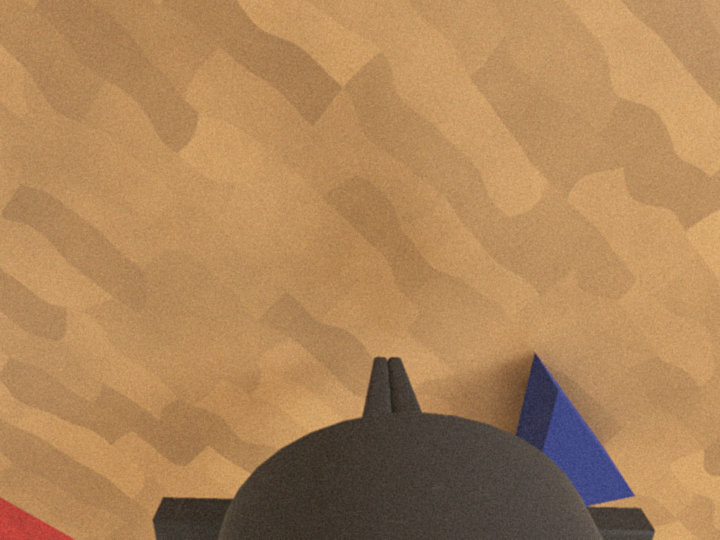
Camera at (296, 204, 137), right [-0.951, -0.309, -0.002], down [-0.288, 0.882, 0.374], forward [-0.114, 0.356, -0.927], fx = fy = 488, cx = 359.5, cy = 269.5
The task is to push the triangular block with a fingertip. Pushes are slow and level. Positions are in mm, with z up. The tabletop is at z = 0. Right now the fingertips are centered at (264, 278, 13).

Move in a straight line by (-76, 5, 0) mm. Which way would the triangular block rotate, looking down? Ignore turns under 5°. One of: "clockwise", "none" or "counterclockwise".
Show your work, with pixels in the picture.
The push goes from (386, 367) to (608, 442).
In the picture, it goes mostly right.
The center of mass is at (560, 447). Projected to the push's height, it's at (563, 454).
The push's line passes above the center of mass.
Pushing right, above the center of mass, turns it clockwise.
Answer: clockwise

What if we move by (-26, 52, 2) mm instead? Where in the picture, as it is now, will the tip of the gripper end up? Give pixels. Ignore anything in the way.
(409, 515)
